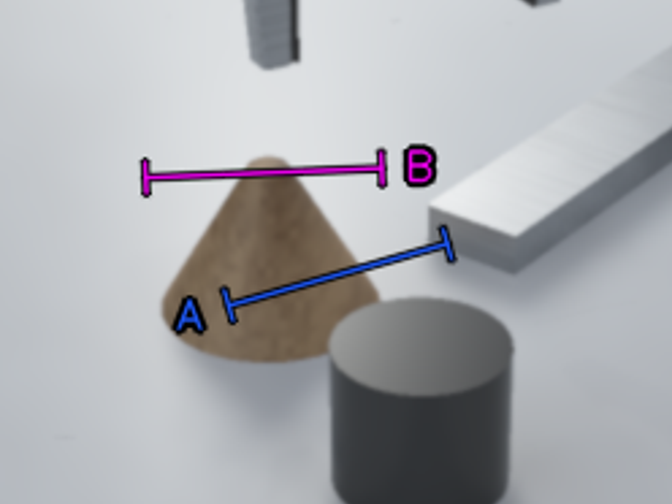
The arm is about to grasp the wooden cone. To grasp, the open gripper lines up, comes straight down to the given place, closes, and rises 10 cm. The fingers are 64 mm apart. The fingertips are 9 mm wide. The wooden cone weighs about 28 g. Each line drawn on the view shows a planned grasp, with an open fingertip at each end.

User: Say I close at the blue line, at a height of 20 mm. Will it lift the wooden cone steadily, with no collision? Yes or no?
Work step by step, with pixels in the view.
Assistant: Open fingertips: (228, 305) and (447, 243)
Way in: clear.
Between the pads: nothing. They close 2 mm to the side of it.
Answer: No
